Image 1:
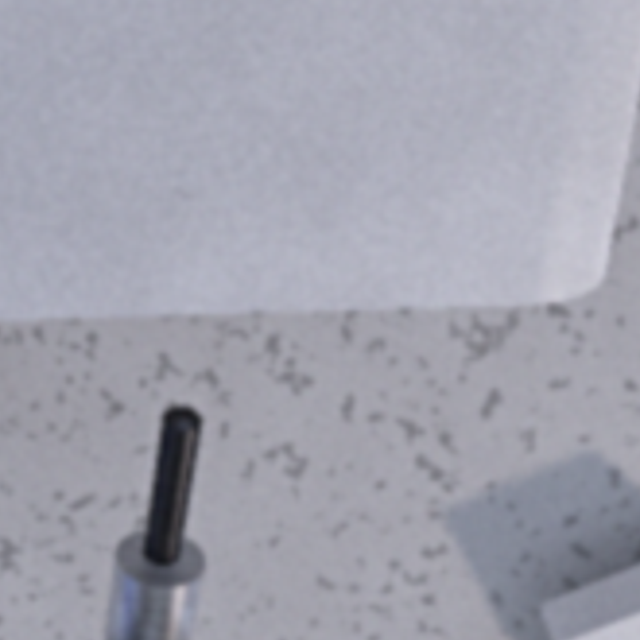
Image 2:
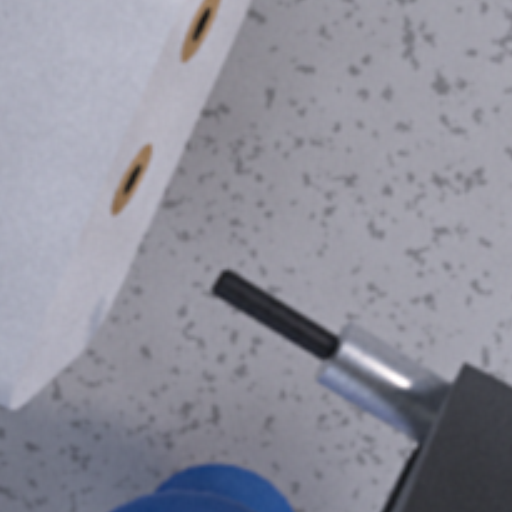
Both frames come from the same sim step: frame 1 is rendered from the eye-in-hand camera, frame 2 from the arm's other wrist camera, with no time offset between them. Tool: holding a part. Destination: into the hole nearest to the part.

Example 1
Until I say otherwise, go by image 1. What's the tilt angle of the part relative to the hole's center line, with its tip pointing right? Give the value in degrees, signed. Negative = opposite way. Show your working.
Tip at [183, 412]
20 mm back along its center line: [158, 572]
If it were straight, that would be at [182, 581]
The difference has a component of 24.1 px left
At about 9.63 px/mm, that's 24.1 / 9.63 = 2.5 mm
Its tail end leans asin(2.5 / 20) = 7° that way, so its tip points right
So: +7

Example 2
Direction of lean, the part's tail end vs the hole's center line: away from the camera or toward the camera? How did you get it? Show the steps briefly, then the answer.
Tip at [183, 412]
20 mm back along its center line: [158, 572]
If it were straight, that would be at [182, 581]
The difference has a component of 7.0 px away from the camera
At about 5.7 px/mm, that's 7.0 / 5.7 = 1.2 mm
Its tail end leans asin(1.2 / 20) = 3° that way, so its tip points toward the camera
So: away

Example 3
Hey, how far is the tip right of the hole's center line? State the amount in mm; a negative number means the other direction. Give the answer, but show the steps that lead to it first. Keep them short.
Tip at [183, 412], hole at [251, 251]
Gap along the axis ≈ 15.3 mm
Pushed straight in, it lands at [184, 262]
Its miss has a component of 66.5 px left
Scale that way ≈ 11.17 px/mm
Offset = 66.5 / 11.17 = 6.0 mm
So: -6.0

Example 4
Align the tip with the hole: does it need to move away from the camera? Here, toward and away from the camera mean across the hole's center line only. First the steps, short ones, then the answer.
Image 1: tip at [183, 412], hole at [251, 251]
Image 2: tip at [216, 279], hole at [131, 179]
Let g be the gap along the axis, d the offset away from image 1's camera, and s the offset to the right in image 1
s ≈ -6.0 mm
In image 1 it looks 15.1 mm out along the axis: 0.91 g - 0.41 d - 0.01 s = 15.1
In image 2 it looks 14.9 mm out along the axis: 0.98 g + 0.19 d - 0.08 s = 14.9
Solving: g = 15.3 mm, d = -2.8 mm
So: yes
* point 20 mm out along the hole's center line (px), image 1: [244, 442]
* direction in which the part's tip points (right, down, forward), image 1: [0.11, -0.75, -0.66]
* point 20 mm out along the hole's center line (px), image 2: [272, 251]
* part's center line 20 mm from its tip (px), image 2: [346, 358]
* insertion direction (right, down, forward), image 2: [-0.88, -0.46, -0.14]
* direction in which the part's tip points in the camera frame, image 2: [-0.81, -0.53, -0.24]
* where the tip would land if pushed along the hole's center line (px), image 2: [107, 224]
